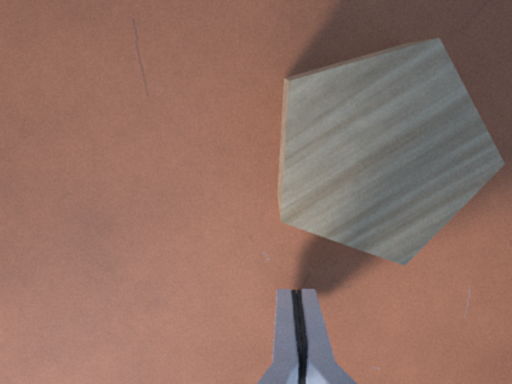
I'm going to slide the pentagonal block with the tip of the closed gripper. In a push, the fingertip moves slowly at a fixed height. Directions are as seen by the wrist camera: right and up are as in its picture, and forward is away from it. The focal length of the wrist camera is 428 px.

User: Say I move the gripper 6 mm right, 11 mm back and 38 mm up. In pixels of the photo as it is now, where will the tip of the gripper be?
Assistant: (318, 187)

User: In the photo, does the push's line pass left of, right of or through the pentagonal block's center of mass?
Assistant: Left of it

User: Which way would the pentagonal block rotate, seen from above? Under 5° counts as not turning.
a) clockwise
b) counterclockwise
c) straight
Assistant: a
